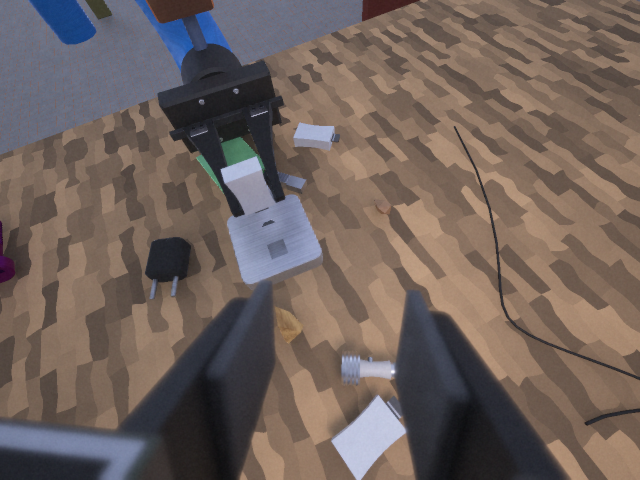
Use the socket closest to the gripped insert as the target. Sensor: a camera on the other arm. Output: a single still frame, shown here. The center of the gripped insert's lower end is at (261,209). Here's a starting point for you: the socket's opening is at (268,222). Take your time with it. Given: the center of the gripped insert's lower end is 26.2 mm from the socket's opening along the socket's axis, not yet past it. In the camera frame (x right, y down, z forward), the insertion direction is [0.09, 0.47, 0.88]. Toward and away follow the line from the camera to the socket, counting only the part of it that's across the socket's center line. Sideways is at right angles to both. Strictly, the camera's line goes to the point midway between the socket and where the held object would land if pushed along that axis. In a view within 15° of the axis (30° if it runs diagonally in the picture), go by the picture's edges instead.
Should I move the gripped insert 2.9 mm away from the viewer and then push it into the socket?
Yes. It's already straight, so go ahead.
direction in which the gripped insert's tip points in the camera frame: [0.10, 0.44, 0.89]
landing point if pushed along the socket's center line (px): (269,225)
